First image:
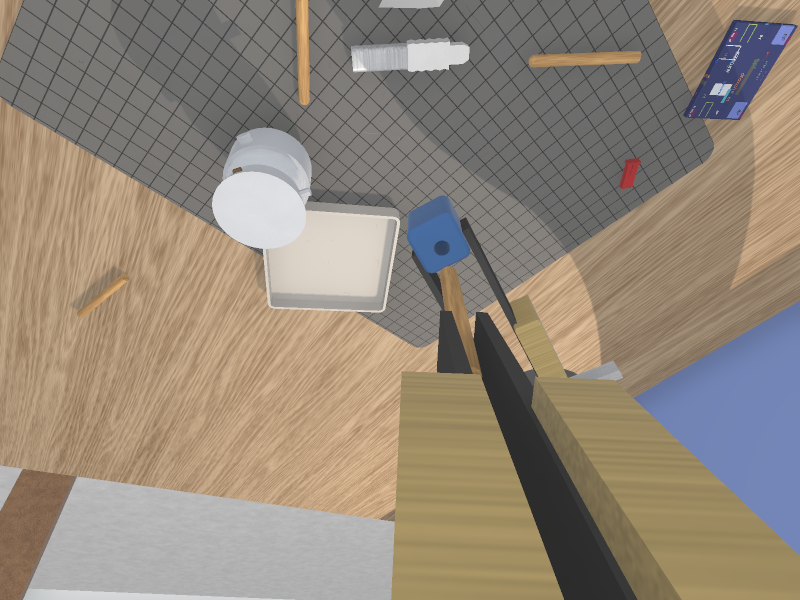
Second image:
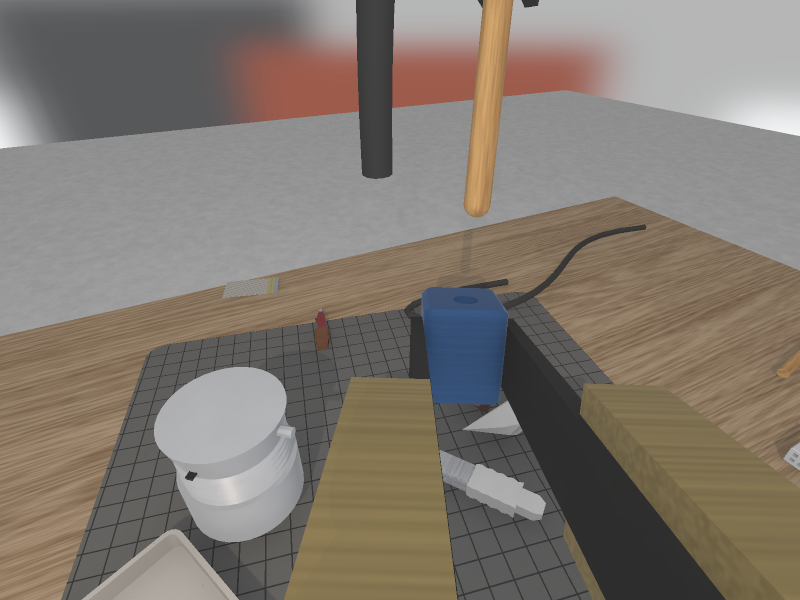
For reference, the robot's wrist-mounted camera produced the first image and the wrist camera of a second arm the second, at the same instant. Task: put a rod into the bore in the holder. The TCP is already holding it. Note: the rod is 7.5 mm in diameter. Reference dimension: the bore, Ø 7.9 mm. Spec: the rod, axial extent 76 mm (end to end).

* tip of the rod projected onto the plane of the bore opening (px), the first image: [444, 248]

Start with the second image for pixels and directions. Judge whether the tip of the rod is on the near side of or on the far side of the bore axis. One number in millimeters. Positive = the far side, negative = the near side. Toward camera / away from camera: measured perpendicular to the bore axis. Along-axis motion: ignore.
-0.7
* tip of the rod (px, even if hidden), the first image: [448, 271]

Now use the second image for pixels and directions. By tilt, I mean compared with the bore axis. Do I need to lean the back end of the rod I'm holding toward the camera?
Yes.

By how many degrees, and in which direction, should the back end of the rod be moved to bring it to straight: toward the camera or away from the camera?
3°, toward the camera
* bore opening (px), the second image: [465, 299]
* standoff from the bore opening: 24.9 mm

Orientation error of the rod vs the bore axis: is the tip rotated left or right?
left

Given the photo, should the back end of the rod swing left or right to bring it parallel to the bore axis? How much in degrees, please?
2° left
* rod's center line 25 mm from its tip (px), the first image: [452, 297]
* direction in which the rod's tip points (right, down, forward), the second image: [-0.06, 0.97, 0.25]
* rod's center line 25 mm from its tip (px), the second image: [485, 123]
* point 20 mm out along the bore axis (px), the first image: [444, 266]
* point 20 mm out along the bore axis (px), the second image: [470, 233]
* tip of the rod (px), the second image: [475, 217]
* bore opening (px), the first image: [441, 248]
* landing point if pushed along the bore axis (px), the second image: [469, 300]
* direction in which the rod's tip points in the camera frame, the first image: [0.02, -0.44, 0.90]

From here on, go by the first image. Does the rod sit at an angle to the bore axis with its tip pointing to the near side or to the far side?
far side

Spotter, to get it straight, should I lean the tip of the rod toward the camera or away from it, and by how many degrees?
Toward the camera, 4°
